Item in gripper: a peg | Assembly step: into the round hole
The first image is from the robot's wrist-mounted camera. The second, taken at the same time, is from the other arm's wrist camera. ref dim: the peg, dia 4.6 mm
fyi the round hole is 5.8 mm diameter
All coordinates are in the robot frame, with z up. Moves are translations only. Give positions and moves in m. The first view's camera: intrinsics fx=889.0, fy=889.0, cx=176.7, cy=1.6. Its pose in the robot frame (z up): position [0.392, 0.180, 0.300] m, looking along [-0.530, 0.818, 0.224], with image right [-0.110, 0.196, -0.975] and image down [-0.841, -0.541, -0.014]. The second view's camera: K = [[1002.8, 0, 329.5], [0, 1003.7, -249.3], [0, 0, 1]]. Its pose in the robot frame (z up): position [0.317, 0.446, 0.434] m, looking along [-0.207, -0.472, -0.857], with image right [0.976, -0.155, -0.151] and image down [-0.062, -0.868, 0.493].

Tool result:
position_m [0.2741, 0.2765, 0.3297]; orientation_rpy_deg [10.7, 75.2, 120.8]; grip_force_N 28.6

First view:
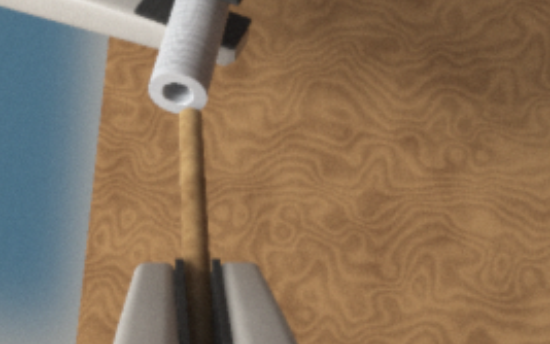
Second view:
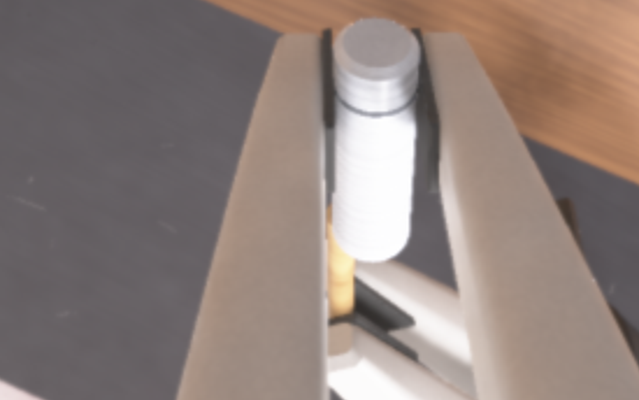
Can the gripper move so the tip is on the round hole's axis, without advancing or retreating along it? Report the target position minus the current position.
[0.0047, -0.0007, 0.0020]
